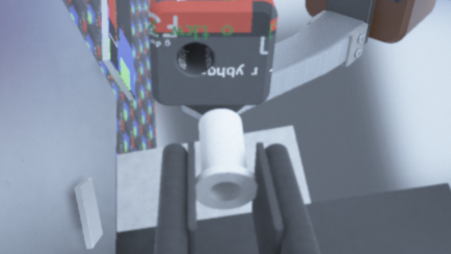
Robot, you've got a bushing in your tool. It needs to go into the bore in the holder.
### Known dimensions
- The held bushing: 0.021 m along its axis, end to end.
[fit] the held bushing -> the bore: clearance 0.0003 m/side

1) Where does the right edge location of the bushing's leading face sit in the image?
(241, 122)

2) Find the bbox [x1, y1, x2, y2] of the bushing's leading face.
[199, 109, 241, 137]

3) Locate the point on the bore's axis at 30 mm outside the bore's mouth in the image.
(197, 119)

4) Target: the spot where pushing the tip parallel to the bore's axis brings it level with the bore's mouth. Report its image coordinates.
(214, 65)

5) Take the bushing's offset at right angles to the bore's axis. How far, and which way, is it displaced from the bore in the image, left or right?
5.8 mm right

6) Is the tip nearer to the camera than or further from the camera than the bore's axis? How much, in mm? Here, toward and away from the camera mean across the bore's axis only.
2.5 mm further

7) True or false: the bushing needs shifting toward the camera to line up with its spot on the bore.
True

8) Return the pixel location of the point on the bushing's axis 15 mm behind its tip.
(224, 170)

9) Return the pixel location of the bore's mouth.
(195, 59)

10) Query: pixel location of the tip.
(220, 123)

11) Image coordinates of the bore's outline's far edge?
(196, 75)

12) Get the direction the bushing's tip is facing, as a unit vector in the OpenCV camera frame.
[-0.01, -0.67, 0.74]

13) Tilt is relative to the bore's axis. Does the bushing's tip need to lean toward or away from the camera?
It needs to lean away from the camera.

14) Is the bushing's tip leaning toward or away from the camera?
It's leaning toward the camera.

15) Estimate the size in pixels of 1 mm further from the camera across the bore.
2.8
